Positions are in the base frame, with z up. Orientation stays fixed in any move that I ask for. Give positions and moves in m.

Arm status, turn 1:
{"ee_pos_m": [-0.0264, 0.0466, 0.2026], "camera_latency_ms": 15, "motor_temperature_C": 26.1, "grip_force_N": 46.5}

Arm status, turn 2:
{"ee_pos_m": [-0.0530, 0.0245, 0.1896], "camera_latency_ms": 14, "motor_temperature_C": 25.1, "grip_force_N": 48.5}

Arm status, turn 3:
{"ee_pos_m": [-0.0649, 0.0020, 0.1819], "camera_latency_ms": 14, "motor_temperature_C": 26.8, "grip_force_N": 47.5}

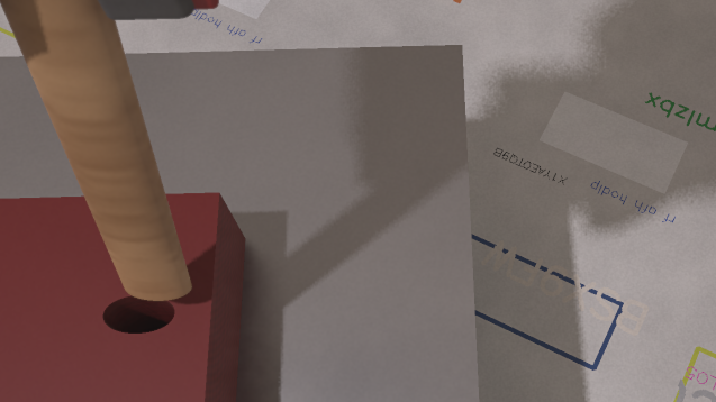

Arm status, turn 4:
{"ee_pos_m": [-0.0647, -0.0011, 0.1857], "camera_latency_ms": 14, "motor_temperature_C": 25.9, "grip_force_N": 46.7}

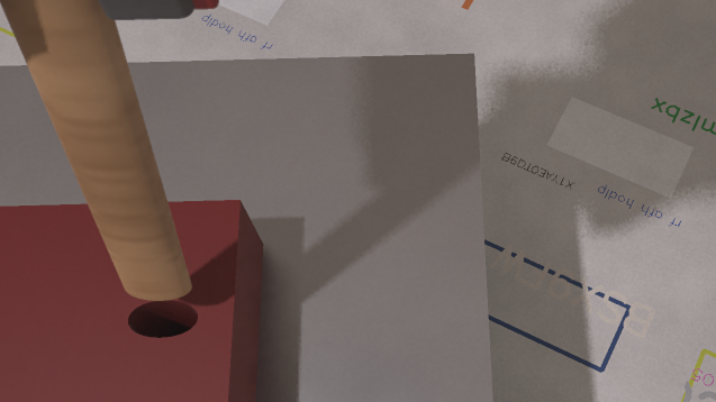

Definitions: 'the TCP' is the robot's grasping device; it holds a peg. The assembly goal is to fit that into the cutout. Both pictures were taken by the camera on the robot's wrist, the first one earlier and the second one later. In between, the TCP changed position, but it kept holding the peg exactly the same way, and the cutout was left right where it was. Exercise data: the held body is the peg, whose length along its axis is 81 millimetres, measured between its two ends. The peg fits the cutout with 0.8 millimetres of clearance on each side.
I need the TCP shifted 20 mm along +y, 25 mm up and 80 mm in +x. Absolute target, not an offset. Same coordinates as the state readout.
[0.0153, 0.0189, 0.2107]
